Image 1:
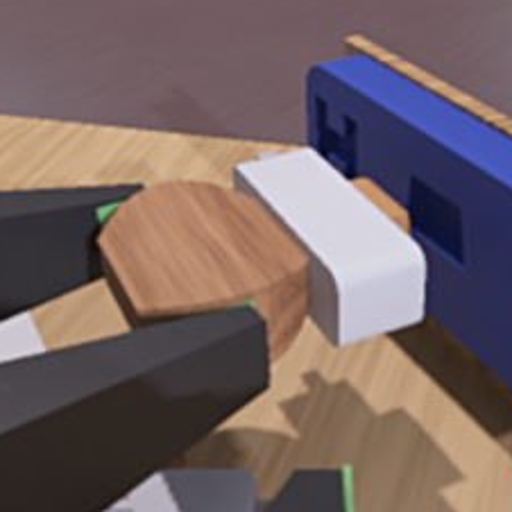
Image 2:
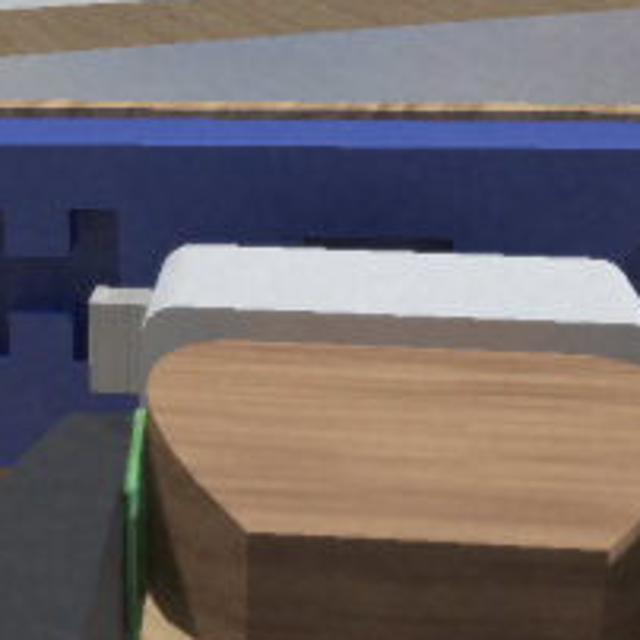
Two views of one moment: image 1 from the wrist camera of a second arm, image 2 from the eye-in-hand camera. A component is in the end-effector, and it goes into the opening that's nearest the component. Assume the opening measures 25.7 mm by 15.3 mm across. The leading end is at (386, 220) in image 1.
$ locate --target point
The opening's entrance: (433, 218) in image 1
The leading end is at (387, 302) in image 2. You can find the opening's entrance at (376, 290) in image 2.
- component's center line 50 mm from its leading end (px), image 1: (180, 278)
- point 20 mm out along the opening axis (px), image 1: (362, 242)
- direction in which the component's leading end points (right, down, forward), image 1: [0.90, -0.26, 0.35]
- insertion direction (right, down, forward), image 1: [0.88, -0.29, 0.38]
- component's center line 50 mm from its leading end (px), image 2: (412, 515)
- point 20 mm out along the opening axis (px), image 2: (390, 351)
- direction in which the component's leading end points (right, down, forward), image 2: [0.08, -0.26, 0.96]
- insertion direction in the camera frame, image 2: [0.03, -0.26, 0.96]
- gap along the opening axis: 13.4 mm
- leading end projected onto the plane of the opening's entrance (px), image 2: (378, 264)
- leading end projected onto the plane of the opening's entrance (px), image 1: (434, 205)
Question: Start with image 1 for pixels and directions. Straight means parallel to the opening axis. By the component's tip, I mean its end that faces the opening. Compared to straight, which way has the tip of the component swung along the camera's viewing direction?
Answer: Toward the camera
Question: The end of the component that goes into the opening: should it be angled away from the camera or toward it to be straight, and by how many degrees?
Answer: Away from the camera, 2°
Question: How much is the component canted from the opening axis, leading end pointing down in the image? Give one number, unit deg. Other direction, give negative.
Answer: 2
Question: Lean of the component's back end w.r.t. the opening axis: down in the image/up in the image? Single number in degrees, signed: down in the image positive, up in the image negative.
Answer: -2
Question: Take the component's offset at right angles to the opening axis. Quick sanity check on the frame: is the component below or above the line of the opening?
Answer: Above
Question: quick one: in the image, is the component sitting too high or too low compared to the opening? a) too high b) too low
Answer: a
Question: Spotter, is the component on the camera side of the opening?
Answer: Yes
